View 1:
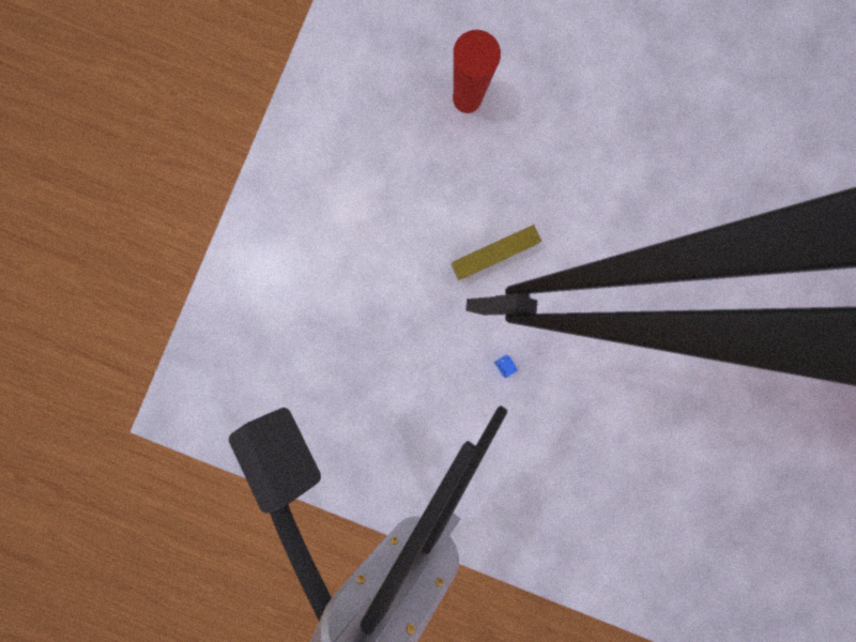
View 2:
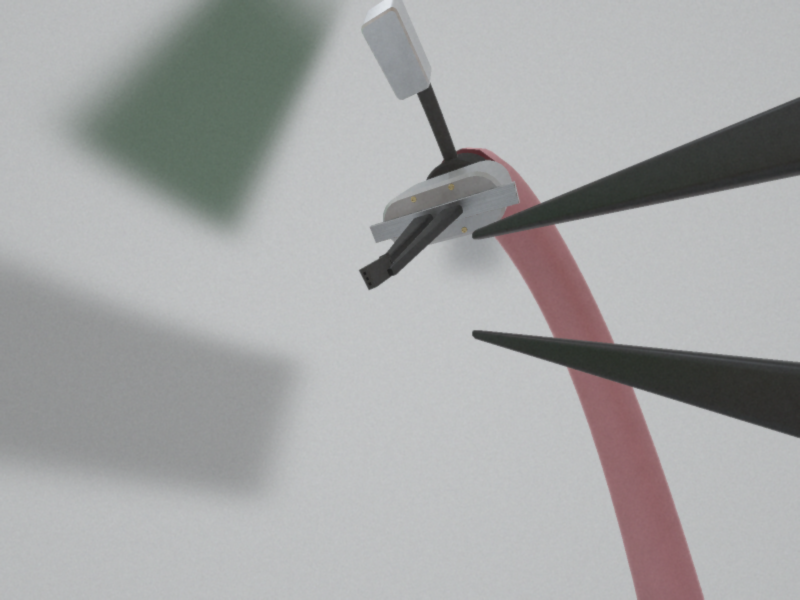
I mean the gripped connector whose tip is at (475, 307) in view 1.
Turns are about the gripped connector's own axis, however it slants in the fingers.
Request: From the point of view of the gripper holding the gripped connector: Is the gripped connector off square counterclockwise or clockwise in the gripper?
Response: clockwise

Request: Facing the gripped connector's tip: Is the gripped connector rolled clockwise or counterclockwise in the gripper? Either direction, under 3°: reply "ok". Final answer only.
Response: counterclockwise

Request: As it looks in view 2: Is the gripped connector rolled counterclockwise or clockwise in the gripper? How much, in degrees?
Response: 9° counterclockwise

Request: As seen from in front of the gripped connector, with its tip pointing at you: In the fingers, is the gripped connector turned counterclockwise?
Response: yes
